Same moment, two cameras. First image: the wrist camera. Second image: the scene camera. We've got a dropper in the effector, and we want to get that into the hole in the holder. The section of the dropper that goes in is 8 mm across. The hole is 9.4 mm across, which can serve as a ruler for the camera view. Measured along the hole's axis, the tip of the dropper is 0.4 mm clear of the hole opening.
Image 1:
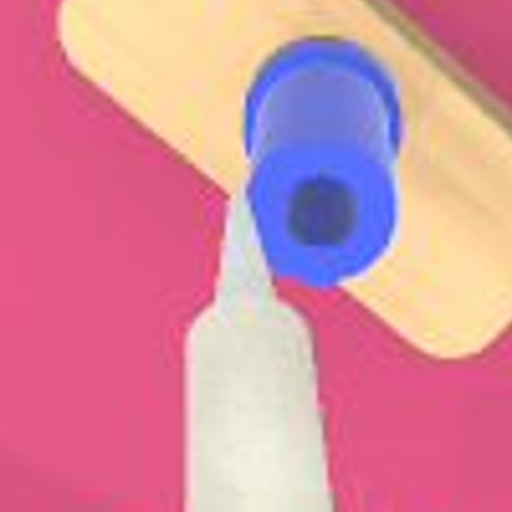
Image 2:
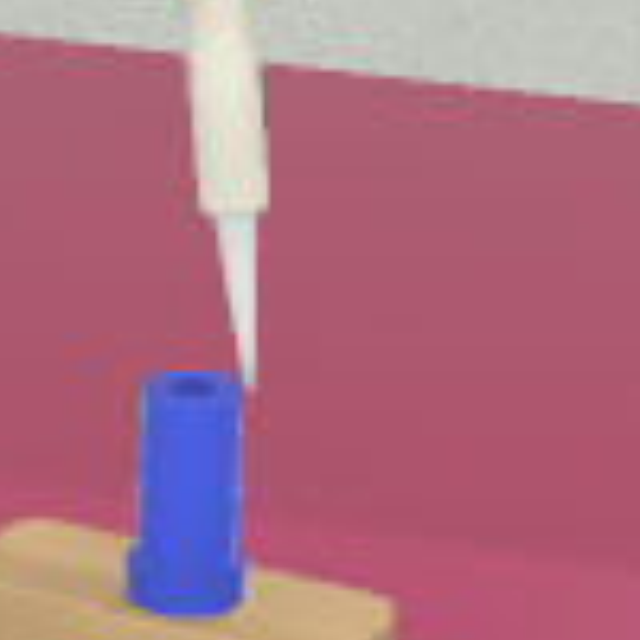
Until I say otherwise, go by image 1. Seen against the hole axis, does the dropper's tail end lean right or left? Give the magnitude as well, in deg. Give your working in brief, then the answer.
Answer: Tip at x=237, y=187
50 mm back along its center line: x=254, y=434
If it were straight, that would be at x=208, y=363
The difference has a component of 51.9 px right
At about 10.53 px/mm, that's 51.9 / 10.53 = 4.9 mm
Its tail end leans asin(4.9 / 50) = 6° that way, so its tip points left
Final answer: Right, 6 degrees
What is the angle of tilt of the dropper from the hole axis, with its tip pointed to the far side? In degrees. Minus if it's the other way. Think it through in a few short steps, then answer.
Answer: If it were straight, the dropper would be seen about 19° from end-on
It's seen about 28° from end-on
Its tail end leans 28 - 19 = 9° to the far side, so its tip points to the near side
Final answer: -9
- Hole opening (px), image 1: x=320, y=211
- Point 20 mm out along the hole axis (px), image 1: x=319, y=273
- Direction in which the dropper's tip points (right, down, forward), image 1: [-0.10, -0.59, 0.80]
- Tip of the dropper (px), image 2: x=249, y=388
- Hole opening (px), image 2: x=193, y=387
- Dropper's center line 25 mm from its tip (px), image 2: x=239, y=258
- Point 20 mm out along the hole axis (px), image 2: x=197, y=287
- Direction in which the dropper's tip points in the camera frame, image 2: [0.09, 0.97, 0.23]
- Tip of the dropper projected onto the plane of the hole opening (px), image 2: x=249, y=390
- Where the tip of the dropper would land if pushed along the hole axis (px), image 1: x=237, y=186
